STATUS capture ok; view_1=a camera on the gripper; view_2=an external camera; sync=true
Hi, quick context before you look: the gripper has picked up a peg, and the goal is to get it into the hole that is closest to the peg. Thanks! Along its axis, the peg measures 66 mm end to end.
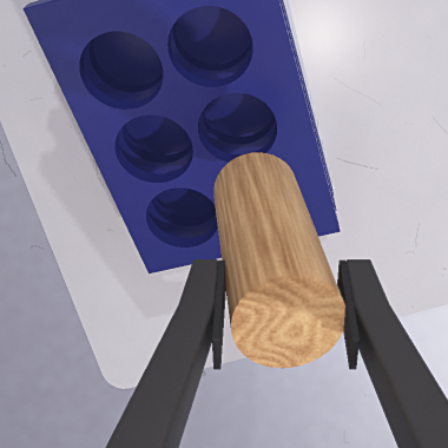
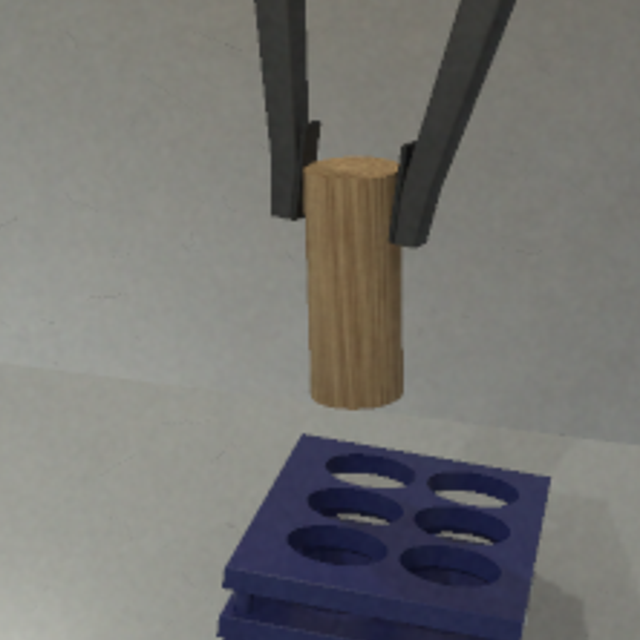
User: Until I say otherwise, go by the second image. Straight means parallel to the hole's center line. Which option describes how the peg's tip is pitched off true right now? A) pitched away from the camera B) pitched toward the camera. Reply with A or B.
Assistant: A

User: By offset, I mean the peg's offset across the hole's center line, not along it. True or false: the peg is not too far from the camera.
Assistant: False

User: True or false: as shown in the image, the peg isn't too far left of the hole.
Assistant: False

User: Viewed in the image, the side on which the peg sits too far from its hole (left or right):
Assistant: Left

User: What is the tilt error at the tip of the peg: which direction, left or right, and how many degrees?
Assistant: Right, 9°

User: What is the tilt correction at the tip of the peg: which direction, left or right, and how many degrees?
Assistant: Left, 9°

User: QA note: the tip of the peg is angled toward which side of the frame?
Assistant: Right
